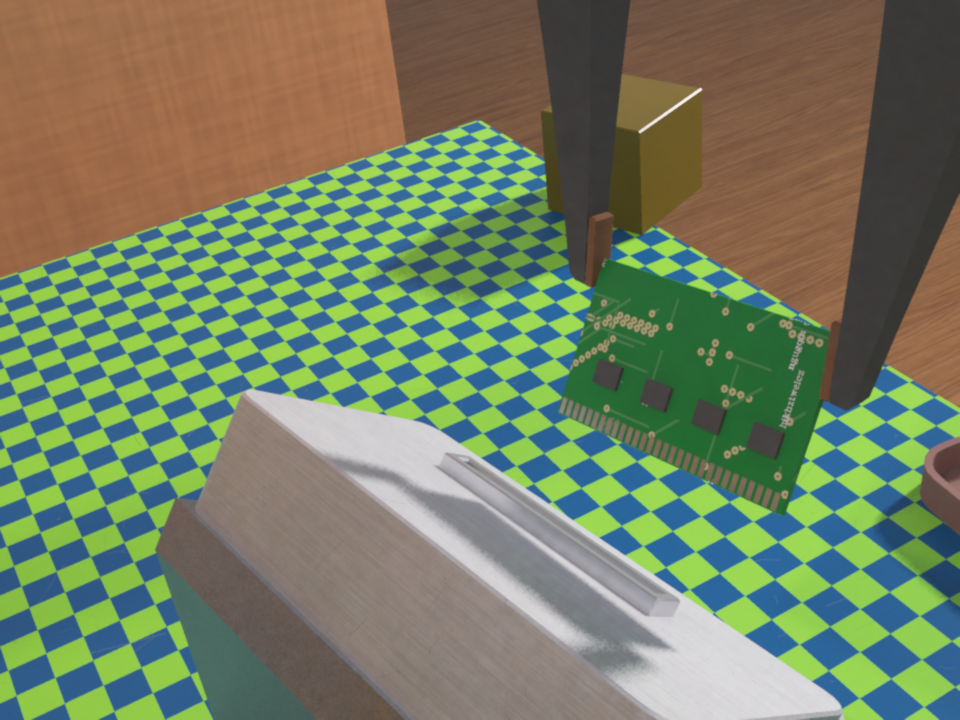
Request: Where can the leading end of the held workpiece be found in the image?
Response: (661, 460)

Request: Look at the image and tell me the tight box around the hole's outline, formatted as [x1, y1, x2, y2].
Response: [460, 458, 663, 592]

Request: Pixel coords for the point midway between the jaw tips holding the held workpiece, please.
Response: (704, 335)

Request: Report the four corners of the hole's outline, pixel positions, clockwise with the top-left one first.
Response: (460, 458), (469, 459), (663, 592), (655, 592)

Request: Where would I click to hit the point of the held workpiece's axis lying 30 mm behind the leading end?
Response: (705, 324)

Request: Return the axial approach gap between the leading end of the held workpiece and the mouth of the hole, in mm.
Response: 23.3 mm

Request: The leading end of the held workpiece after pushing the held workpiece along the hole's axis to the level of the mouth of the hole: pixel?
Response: (616, 557)

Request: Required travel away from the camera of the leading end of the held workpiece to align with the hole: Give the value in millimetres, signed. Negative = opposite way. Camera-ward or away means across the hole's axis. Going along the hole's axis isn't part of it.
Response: 6.7

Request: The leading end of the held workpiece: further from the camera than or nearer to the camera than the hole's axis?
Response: Nearer

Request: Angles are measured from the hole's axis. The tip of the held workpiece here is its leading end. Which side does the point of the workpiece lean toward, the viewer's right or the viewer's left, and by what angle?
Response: The viewer's right, 7°

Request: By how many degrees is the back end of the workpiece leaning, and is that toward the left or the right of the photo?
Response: 7°, toward the left.

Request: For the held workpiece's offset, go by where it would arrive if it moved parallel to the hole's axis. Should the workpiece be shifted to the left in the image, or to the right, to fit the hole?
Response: It should be shifted to the left.

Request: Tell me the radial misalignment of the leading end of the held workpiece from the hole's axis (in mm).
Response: 16.9 mm
